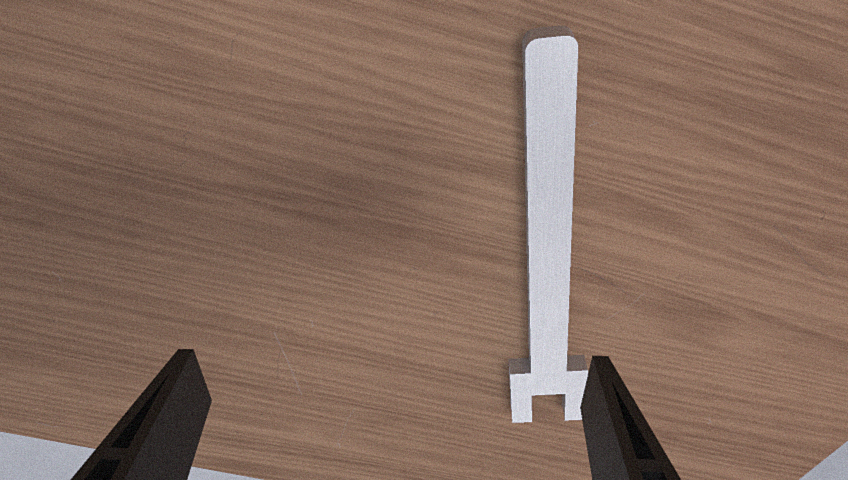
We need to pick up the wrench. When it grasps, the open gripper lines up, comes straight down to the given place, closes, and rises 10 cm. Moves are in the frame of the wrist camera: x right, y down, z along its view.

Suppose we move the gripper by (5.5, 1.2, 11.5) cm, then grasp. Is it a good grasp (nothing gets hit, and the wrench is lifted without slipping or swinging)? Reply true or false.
false

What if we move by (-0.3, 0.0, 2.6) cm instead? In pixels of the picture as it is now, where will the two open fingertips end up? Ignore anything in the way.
(229, 352) and (545, 357)

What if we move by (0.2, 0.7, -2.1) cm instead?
(171, 445) and (634, 455)
